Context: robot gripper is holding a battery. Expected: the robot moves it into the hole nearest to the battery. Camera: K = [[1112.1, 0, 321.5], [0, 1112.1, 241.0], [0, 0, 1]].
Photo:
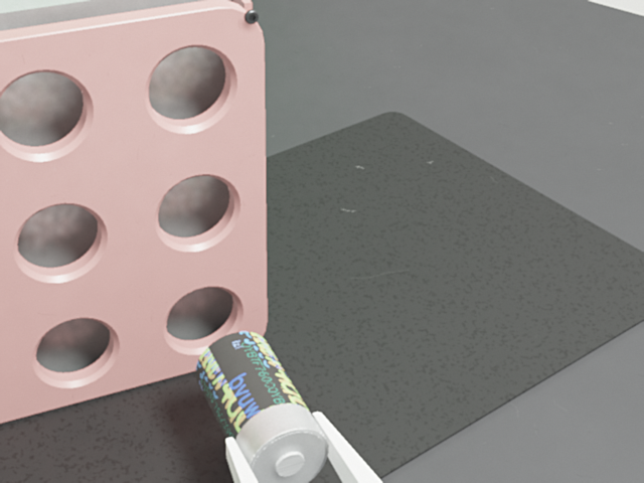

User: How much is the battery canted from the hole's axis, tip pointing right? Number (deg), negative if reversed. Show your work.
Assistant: Tip at (232, 363)
50 mm back along its center line: (278, 443)
If it were straight, that would be at (278, 443)
The difference has a component of 0.0 px right
At about 2.64 px/mm, that's 0.0 / 2.64 = 0.0 mm
Its back end leans asin(0.0 / 50) = 0° that way
Answer: 0
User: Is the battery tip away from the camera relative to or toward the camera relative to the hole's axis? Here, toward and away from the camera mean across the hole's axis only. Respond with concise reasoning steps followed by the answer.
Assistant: Tip at (232, 363), hole at (203, 321)
Gap along the axis ≈ 37.5 mm
Pushed straight in, it lands at (203, 311)
Its miss has a component of 8.9 px toward the camera
Scale that way ≈ 1.69 px/mm
Offset = 8.9 / 1.69 = 5.3 mm
Answer: Toward
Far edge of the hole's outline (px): (217, 344)
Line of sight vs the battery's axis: 45°
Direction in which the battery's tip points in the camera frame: [-0.40, -0.53, 0.74]
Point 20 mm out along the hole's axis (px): (219, 348)
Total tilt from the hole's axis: 0°
